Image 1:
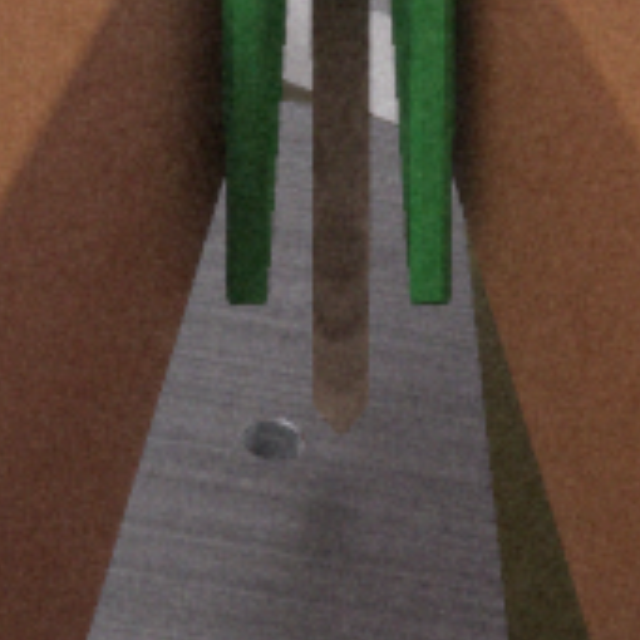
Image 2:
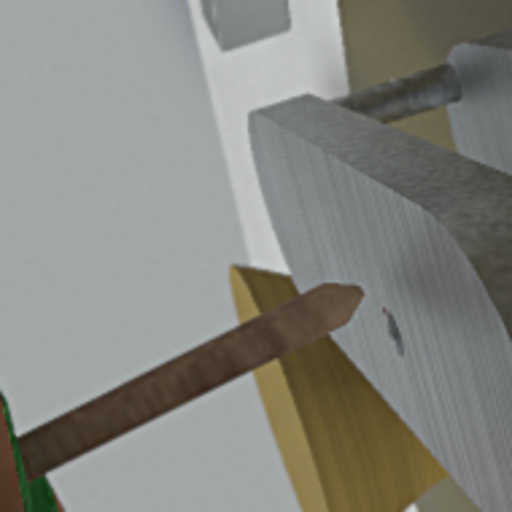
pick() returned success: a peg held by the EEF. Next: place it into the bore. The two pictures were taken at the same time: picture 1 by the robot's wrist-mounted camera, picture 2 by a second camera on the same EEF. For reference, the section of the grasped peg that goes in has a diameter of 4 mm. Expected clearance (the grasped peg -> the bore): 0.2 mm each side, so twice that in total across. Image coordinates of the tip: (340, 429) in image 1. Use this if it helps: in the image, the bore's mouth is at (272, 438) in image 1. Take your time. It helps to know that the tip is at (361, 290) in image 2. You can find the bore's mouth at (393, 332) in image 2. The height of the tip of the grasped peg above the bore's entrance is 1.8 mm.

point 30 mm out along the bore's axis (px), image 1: (338, 28)
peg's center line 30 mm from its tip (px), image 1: (341, 29)
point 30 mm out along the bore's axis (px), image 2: (65, 426)
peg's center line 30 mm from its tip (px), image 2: (53, 444)
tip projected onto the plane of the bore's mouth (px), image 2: (381, 284)
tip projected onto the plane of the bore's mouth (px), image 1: (337, 453)

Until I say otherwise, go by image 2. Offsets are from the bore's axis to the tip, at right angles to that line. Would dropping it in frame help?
Yes

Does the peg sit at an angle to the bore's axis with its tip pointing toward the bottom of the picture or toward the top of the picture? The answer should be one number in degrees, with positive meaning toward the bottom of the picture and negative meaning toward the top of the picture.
-10

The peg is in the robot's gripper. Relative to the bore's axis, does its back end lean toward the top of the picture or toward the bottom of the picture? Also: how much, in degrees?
down, 10°

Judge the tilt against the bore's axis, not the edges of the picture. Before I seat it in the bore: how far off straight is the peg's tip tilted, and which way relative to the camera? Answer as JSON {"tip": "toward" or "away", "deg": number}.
{"tip": "away", "deg": 2}

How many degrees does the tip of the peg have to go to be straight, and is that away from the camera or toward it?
2°, toward the camera

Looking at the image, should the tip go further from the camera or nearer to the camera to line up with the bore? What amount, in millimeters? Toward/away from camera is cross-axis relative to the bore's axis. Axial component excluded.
further, 1.9 mm

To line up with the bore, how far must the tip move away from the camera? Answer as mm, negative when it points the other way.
1.9

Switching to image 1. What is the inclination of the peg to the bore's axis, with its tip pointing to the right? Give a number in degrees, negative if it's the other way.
8

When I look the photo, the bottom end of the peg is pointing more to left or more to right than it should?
right
